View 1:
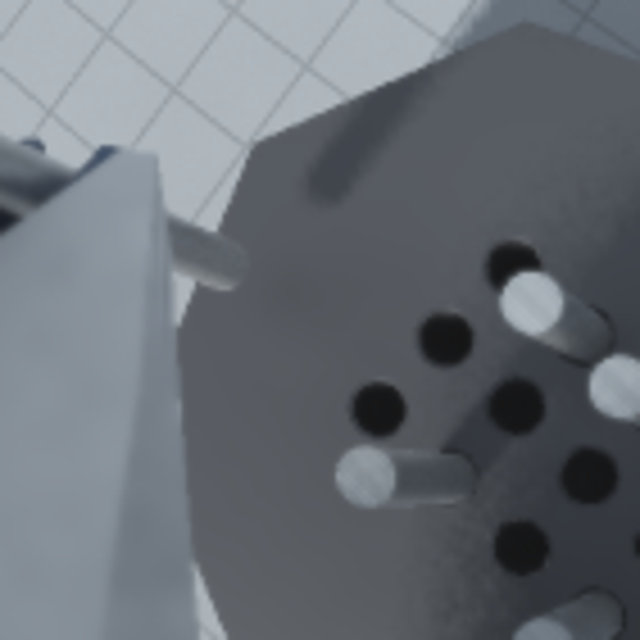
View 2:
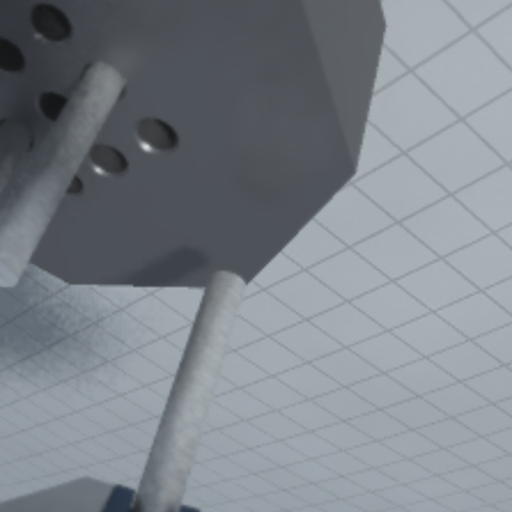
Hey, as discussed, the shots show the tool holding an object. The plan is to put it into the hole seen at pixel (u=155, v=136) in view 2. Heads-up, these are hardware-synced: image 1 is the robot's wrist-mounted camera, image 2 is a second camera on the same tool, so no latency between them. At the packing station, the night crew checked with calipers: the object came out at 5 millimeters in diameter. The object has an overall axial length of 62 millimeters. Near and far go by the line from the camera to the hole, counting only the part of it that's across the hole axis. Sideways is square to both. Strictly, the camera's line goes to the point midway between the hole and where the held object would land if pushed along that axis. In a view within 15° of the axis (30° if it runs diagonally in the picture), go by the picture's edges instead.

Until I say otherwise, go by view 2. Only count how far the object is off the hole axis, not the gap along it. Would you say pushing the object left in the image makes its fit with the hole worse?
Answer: No
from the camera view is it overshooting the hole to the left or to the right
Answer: to the right
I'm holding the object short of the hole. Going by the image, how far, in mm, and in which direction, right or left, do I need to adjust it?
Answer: 16 mm, left
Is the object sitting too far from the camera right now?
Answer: Yes
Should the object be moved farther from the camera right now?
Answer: No
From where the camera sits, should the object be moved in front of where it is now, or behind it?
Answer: in front
